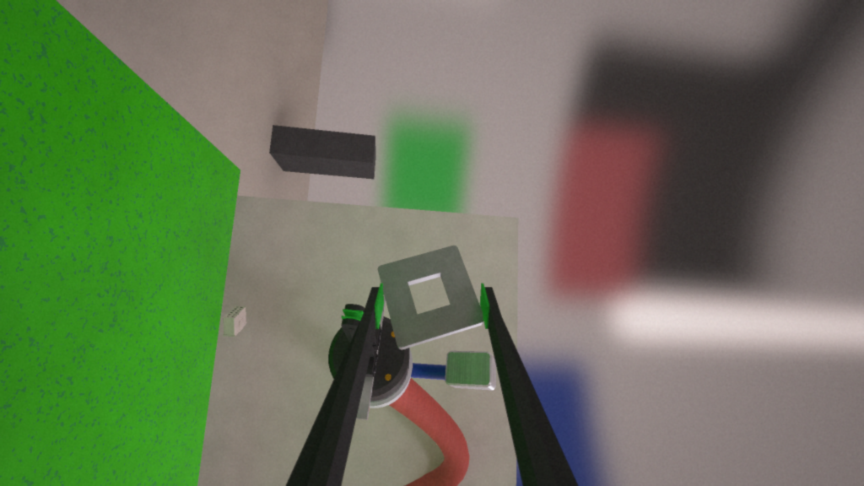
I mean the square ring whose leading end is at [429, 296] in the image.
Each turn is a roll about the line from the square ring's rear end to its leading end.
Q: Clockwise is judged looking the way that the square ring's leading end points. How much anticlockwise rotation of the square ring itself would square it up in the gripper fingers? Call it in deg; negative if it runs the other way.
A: -17.1

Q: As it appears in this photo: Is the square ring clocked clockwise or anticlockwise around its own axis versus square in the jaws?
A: Anticlockwise

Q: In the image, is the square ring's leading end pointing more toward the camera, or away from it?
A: Away
